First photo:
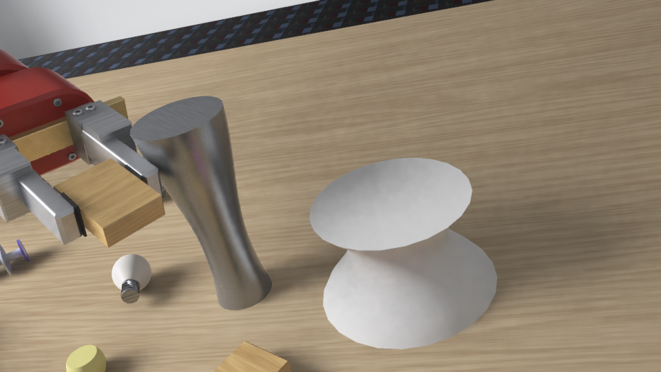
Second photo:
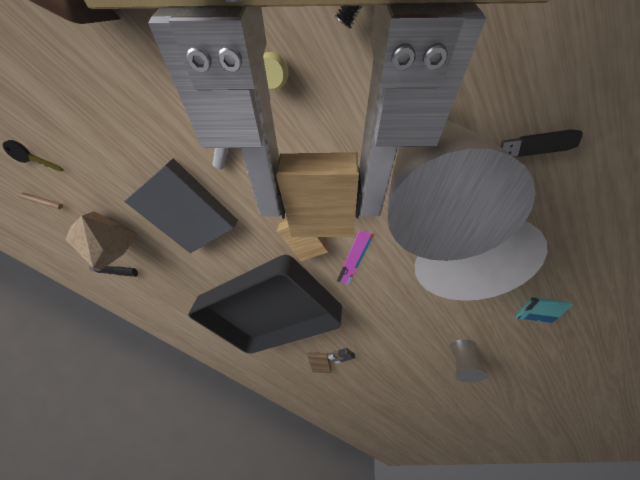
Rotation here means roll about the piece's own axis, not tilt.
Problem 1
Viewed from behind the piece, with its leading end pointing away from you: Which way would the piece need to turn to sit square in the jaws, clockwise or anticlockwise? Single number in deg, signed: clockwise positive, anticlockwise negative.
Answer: -1.8
